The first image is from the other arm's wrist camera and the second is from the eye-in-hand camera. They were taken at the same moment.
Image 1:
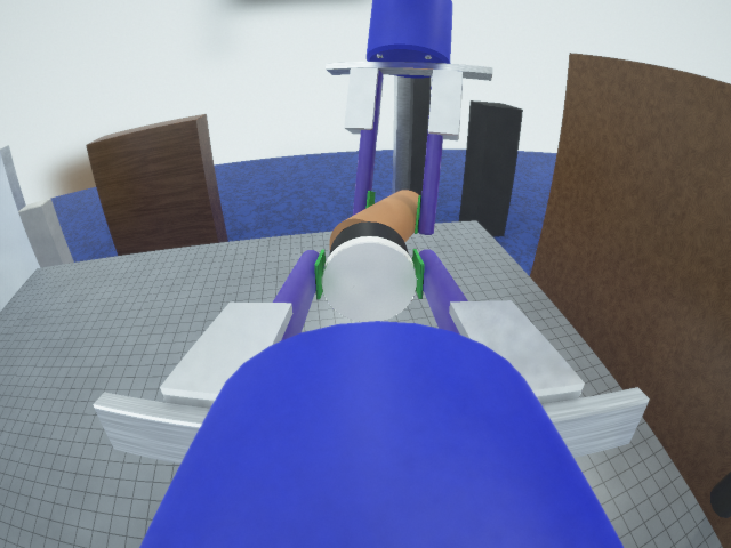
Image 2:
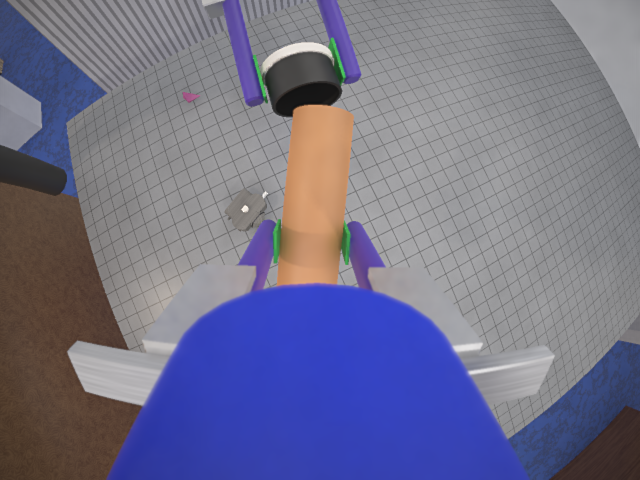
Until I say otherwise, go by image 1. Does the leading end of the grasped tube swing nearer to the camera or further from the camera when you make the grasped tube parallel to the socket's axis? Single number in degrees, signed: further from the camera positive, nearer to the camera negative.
+8
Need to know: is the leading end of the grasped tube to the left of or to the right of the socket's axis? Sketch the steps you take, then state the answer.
Leading end at (357, 249), socket at (368, 258)
Gap along the axis ≈ 11.1 mm
Pushed straight in, it lands at (356, 258)
Its miss has a component of 12.1 px to the left
Scale that way ≈ 1.92 px/mm
Offset = 12.1 / 1.92 = 6.3 mm
So: left
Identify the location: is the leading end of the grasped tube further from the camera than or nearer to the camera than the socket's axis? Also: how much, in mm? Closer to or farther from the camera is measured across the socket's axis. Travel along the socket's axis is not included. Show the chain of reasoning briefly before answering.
Image 1: leading end at (357, 249), socket at (368, 258)
Image 2: leading end at (323, 114), socket at (307, 100)
Let g be the gap along the axis, d the offset away from image 1's camera, and s the offset to the right in image 1
s ≈ -6.3 mm
In image 1 it looks 5.2 mm out along the axis: 0.48 g - 0.88 d - 0.03 s = 5.2
In image 2 it looks 10.5 mm out along the axis: 0.9 g + 0.44 d - 0.05 s = 10.5
Solving: g = 11.1 mm, d = 0.4 mm
So: further, 0.4 mm
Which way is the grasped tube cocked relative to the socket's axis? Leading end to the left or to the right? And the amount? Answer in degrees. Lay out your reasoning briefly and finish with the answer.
Leading end at (357, 249)
50 mm back along its center line: (385, 227)
If it were straight, that would be at (358, 215)
The difference has a component of 26.7 px to the right
At about 1.49 px/mm, that's 26.7 / 1.49 = 17.9 mm
Its tail end leans asin(17.9 / 50) = 21° that way, so its leading end points to the left
So: left, 21 deg
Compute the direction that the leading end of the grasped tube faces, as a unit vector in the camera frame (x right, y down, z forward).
[-0.35, 0.36, -0.87]
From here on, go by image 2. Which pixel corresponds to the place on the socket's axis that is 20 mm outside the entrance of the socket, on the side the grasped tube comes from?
(317, 131)
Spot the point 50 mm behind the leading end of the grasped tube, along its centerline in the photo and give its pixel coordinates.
(314, 202)
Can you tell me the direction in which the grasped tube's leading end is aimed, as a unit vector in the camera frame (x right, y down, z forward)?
[0.10, -0.99, -0.10]
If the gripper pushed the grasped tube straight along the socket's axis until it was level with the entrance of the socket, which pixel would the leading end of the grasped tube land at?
(318, 98)
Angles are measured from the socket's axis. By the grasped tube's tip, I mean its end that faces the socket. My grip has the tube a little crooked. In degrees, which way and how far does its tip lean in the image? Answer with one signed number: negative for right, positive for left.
-22°
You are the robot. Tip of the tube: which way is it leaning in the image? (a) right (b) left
a
